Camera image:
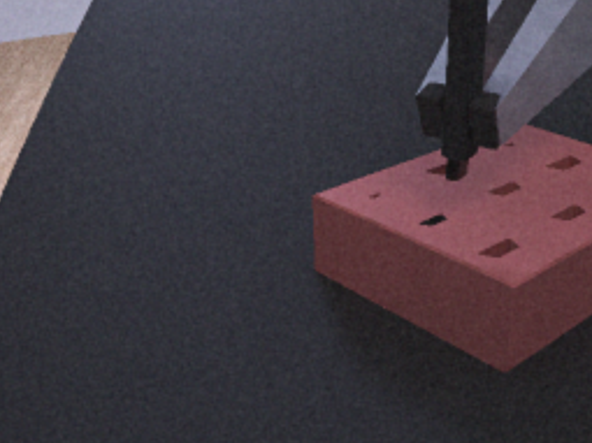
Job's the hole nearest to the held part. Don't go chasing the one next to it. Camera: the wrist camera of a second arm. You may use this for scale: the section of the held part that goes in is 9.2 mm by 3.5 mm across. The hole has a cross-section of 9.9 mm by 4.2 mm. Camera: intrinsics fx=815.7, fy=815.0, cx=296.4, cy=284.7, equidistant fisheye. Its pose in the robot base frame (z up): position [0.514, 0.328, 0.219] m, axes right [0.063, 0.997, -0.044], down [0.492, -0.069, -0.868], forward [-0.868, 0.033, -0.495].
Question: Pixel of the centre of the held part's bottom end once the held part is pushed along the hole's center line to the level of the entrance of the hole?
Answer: (455, 221)
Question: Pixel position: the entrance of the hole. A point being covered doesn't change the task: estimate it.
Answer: (434, 220)
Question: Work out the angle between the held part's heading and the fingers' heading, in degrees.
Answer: 71.2°
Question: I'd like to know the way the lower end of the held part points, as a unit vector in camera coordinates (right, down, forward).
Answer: [0.02, 0.85, 0.53]
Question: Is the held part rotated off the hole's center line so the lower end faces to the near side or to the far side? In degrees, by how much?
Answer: Far side, 1.8°
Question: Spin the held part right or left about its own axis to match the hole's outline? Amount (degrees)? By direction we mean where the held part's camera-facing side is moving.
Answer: Can't tell exactly from this view: probably between 38.0° left and 4.0° left. A closer look or another angle would help.
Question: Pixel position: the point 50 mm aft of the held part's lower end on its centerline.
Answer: (468, 5)
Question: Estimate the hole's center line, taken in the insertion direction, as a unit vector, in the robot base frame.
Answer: [0.00, 0.00, -1.00]
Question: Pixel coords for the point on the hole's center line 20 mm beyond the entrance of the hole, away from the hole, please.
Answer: (436, 157)
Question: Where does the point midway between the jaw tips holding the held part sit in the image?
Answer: (455, 123)
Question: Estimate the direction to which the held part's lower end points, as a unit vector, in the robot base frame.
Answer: [-0.04, -0.02, -1.00]
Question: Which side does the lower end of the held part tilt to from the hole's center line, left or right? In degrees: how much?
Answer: Left, 1.9°
